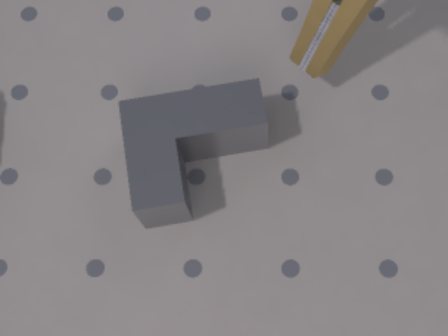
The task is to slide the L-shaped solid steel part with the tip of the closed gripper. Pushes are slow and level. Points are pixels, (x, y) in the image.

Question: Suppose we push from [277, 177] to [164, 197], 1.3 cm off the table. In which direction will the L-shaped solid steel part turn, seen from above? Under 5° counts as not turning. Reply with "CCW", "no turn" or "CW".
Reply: CW

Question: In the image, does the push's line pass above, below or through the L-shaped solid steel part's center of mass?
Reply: Below it

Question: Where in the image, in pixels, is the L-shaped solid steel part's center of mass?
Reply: [185, 144]

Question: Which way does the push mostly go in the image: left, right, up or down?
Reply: left
